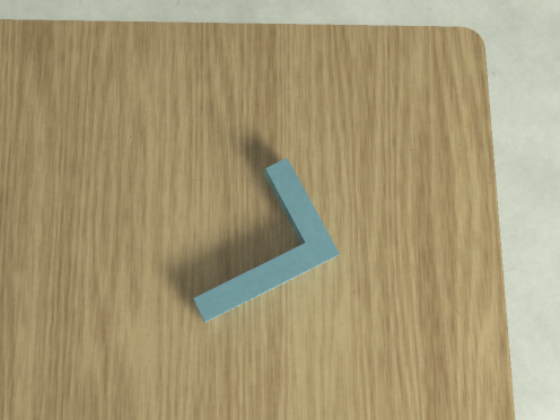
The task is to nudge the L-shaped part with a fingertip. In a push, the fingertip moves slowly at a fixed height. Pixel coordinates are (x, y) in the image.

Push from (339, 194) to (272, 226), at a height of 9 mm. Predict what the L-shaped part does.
It slides, and turns counterclockwise by about 10° (seen from above).
